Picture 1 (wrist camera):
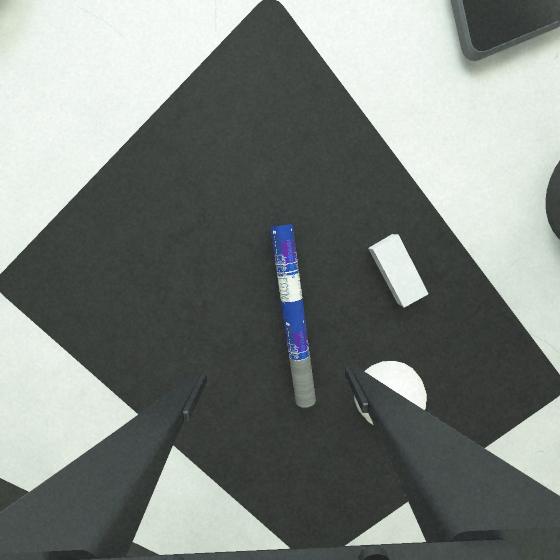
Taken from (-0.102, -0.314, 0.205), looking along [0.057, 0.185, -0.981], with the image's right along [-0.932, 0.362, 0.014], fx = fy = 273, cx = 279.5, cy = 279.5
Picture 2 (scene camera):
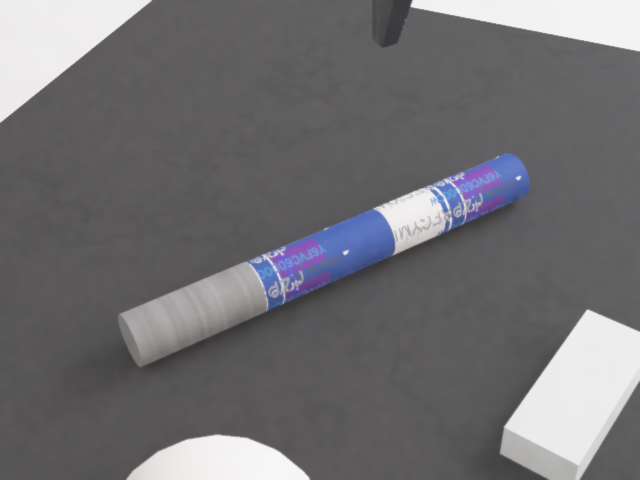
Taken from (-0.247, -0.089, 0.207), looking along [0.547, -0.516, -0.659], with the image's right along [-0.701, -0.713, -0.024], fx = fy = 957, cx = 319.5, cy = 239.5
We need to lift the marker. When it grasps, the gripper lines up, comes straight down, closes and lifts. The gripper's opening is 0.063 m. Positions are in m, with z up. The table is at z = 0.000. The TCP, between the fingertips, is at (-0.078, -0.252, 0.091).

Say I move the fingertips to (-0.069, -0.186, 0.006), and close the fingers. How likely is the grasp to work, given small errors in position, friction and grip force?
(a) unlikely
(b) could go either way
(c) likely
c
